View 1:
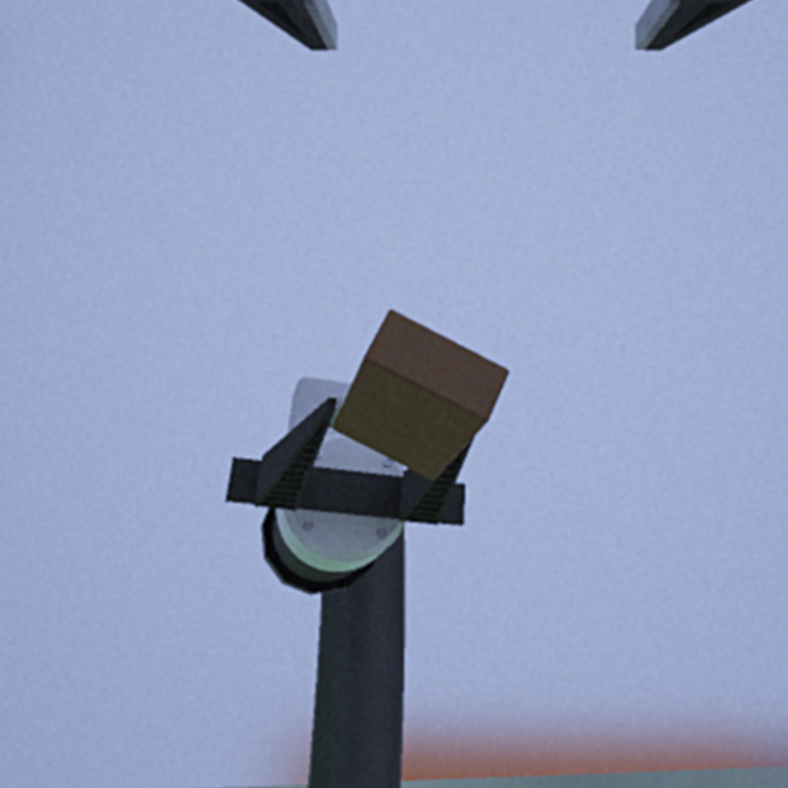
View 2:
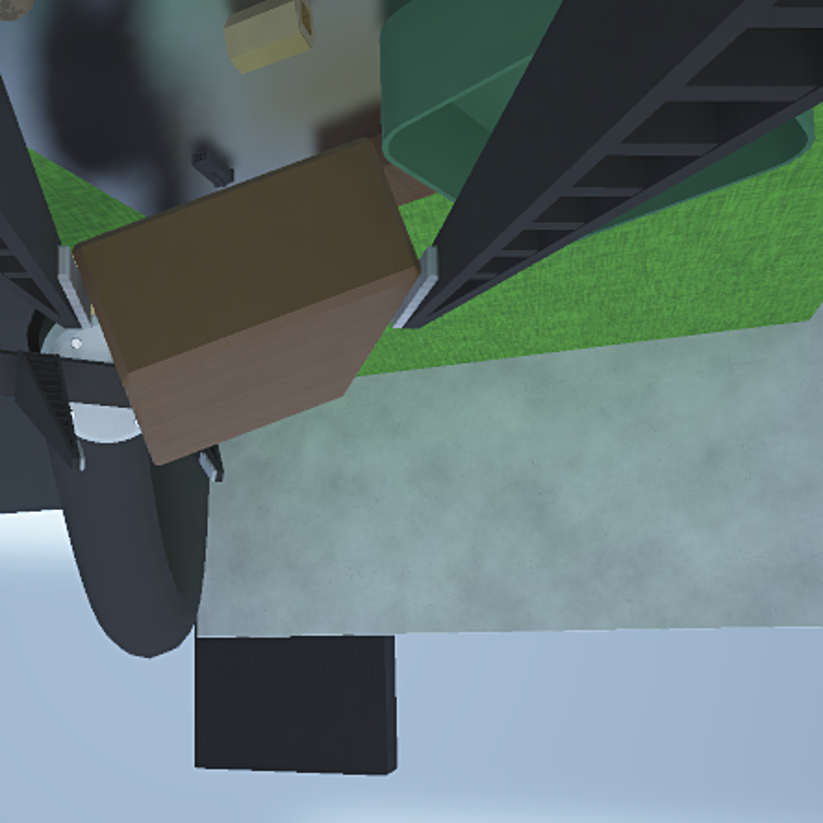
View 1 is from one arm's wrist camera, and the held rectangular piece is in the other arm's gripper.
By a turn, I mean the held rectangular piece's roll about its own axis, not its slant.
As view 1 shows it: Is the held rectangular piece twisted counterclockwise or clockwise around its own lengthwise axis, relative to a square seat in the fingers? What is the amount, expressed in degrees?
21° clockwise
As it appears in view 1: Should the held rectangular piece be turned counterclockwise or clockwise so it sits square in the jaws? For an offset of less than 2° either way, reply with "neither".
Counterclockwise
